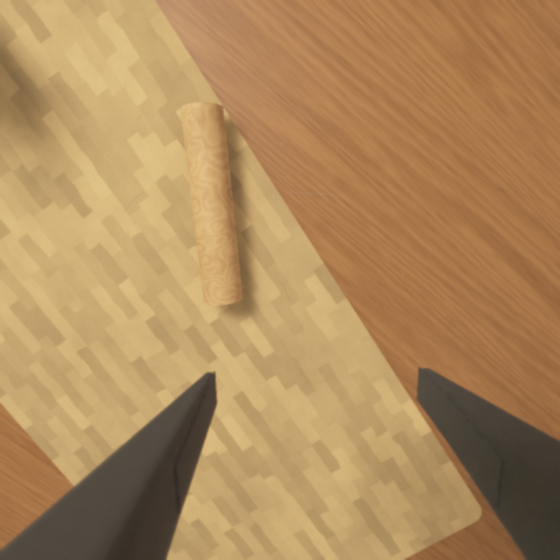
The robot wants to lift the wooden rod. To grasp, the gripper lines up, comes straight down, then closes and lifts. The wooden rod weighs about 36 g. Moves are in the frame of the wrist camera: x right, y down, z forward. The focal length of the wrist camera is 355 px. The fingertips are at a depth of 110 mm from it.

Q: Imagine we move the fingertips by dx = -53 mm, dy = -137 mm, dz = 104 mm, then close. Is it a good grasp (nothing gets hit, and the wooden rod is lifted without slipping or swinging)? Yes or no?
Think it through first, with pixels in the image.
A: Open fingertips: (159, 106) and (261, 104)
Their height above the table: 12 mm
Way in: clear.
The fingers overlap it by 13 mm from their tips.
Width at the pads: 25 mm
Once gripped, the pads press on it head-on.
Weight: about 36 g
Center of mass: (213, 209), 59 mm horizontally from the middle of where it's gripped
The pads can hold that.
Answer: Yes
